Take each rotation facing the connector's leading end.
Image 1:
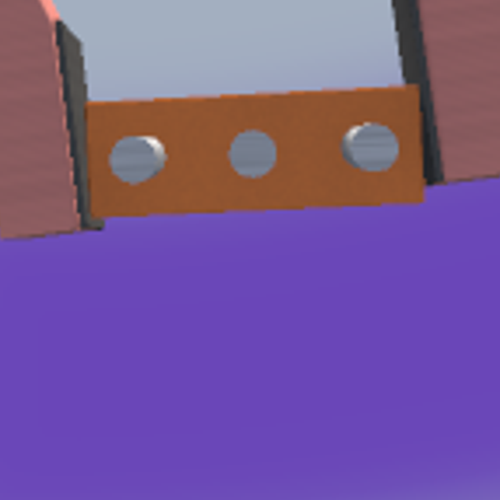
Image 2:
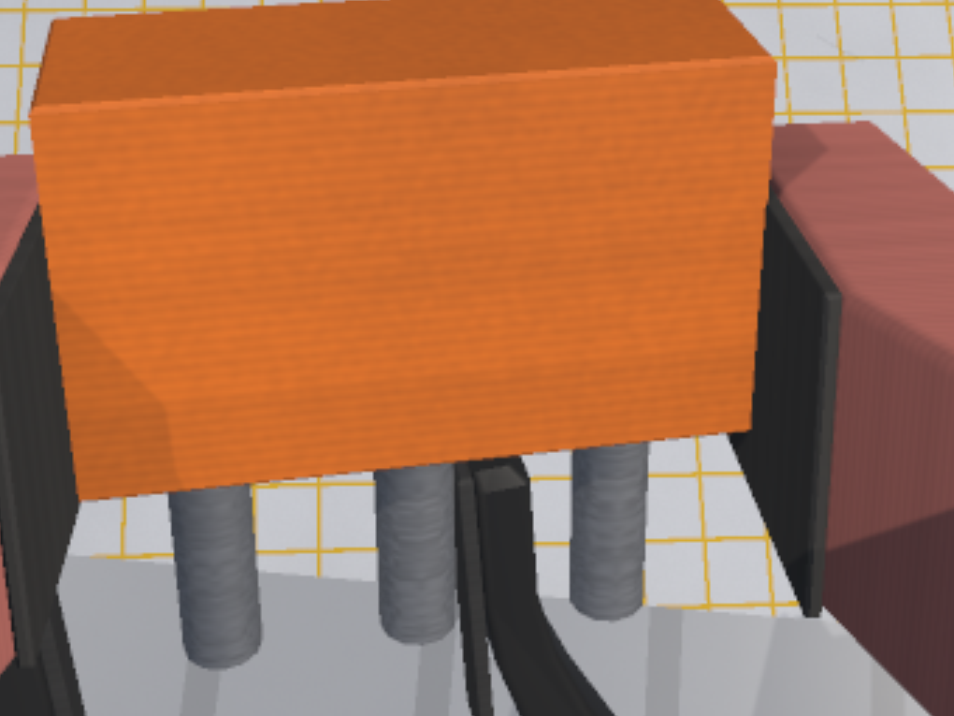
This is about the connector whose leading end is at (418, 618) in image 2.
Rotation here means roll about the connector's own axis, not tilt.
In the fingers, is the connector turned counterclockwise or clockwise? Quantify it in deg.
clockwise, 5 degrees

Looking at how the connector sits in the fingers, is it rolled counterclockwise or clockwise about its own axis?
clockwise

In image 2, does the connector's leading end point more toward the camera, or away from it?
away
